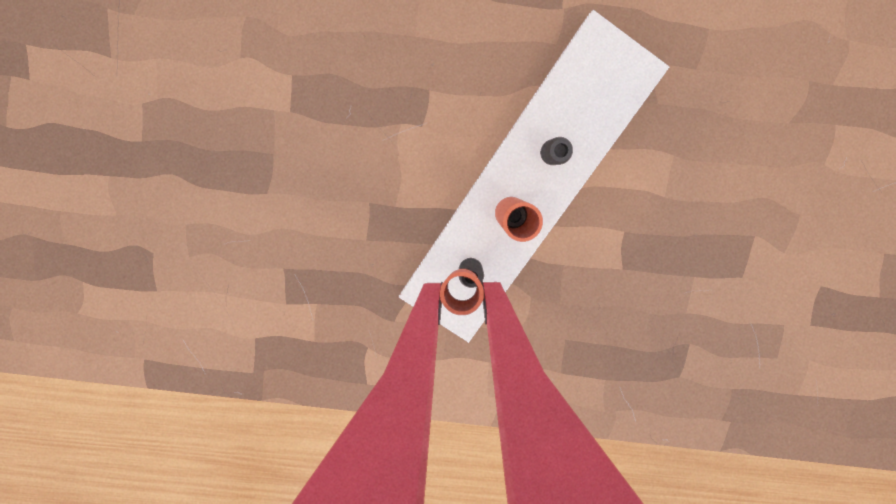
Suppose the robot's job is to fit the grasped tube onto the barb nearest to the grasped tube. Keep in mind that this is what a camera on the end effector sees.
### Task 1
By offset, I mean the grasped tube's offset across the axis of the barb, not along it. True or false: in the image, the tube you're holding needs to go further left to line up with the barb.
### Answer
False

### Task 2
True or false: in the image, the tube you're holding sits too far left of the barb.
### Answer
True

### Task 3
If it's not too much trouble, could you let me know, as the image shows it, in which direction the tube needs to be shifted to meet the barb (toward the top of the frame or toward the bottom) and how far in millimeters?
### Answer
Toward the top of the frame, 2.7 mm

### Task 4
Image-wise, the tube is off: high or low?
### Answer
Low

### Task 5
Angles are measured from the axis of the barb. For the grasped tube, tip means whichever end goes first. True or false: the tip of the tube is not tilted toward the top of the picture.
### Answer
True

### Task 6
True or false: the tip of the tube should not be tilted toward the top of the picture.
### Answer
False

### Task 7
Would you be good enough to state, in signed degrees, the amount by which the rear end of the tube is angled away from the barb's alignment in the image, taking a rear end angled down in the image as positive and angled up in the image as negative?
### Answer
-12°
